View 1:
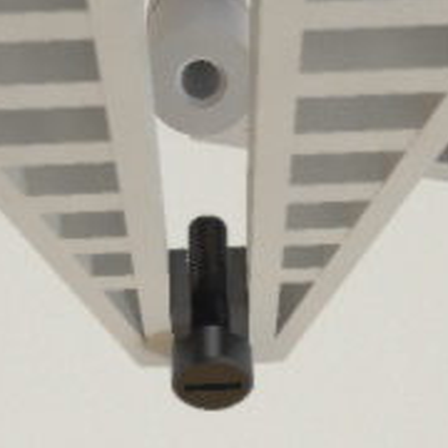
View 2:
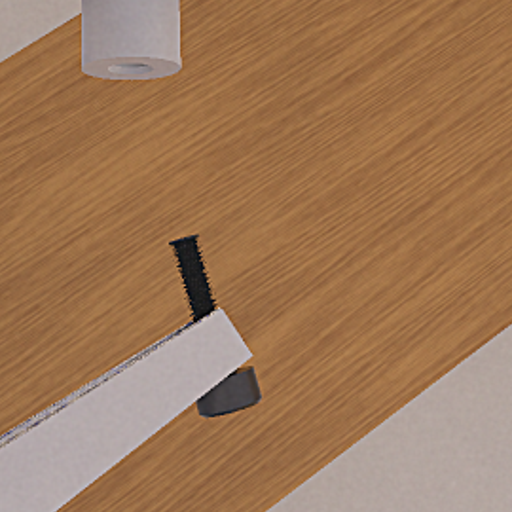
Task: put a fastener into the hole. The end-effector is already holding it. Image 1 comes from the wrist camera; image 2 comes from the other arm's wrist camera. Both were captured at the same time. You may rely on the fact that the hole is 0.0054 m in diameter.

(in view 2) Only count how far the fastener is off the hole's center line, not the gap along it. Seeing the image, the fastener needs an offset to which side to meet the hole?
The left
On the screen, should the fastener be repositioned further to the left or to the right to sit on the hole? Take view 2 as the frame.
It should be repositioned further to the left.
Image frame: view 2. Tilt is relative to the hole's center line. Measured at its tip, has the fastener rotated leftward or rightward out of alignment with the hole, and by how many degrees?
Leftward, 14.6°
